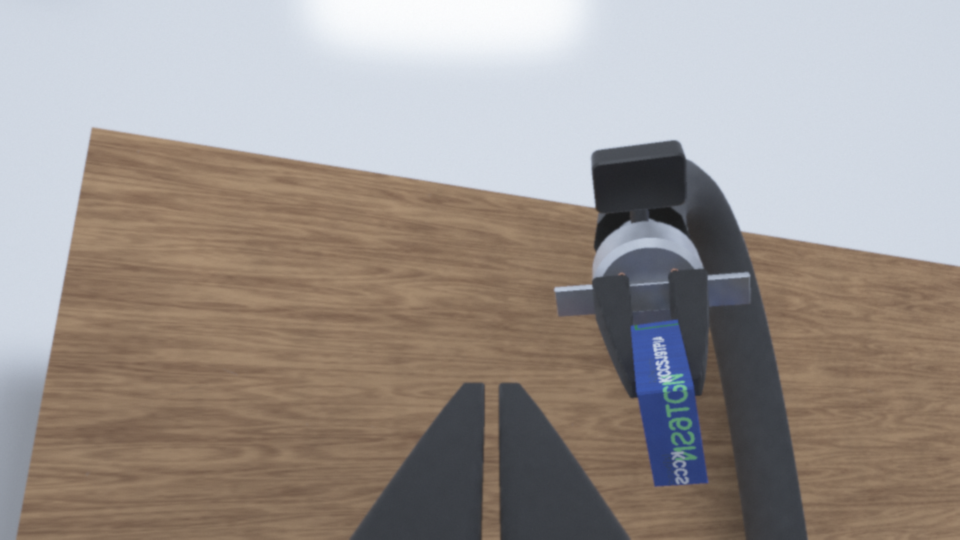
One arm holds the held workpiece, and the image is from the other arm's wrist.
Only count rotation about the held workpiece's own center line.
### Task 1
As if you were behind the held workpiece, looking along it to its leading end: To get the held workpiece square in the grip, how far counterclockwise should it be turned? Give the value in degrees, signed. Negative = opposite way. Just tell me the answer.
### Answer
5
